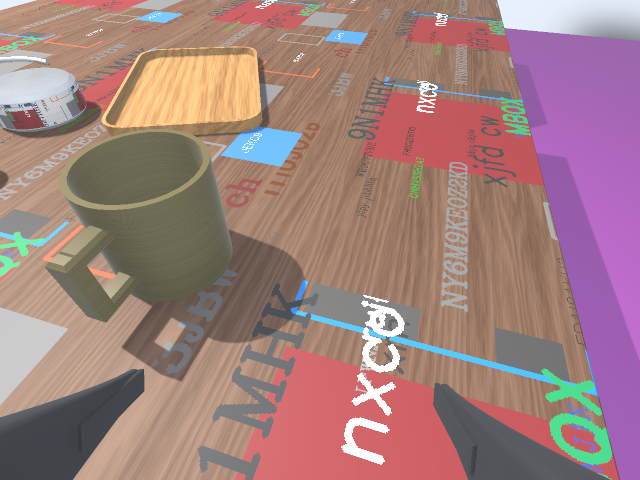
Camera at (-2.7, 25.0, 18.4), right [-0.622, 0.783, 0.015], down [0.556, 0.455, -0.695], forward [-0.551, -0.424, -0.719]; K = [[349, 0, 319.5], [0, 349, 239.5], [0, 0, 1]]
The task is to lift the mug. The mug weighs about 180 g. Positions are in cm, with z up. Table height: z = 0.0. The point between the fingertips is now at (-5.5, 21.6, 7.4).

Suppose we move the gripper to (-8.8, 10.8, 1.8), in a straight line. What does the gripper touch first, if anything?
The mug

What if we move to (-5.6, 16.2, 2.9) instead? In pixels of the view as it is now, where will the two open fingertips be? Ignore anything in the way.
(112, 346) and (302, 355)

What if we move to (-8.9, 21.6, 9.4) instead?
(216, 275) and (495, 287)
